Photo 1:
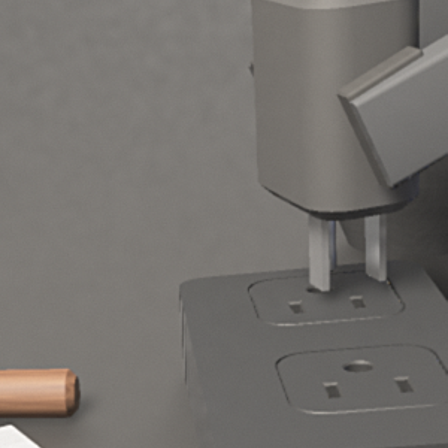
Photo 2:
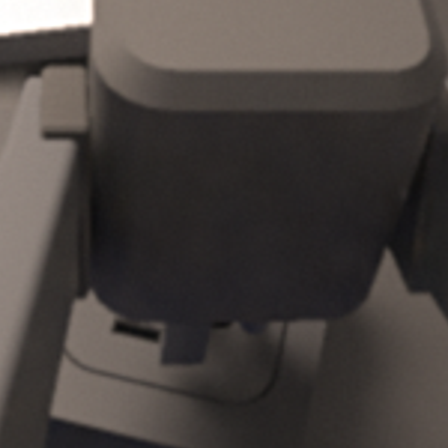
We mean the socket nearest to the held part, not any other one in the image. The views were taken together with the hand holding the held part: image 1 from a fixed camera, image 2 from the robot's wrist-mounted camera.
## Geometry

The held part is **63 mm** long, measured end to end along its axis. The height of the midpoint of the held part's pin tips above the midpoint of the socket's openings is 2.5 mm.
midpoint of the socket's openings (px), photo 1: [324, 297]
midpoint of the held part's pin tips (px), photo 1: [337, 276]
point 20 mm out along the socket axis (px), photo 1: [321, 207]
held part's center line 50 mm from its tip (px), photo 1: [333, 45]
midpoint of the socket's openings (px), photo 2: [181, 303]
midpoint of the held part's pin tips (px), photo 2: [213, 323]
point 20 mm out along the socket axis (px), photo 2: [193, 224]
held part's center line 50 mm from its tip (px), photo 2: [258, 91]
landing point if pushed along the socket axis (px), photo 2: [212, 332]
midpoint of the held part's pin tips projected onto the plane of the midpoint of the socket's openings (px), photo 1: [337, 287]
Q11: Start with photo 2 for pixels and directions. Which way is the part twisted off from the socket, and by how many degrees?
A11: Counterclockwise, 16°
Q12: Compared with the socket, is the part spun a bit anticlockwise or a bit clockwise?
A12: anticlockwise
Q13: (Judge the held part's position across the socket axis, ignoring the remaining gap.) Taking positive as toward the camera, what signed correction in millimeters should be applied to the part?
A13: -4.0 mm
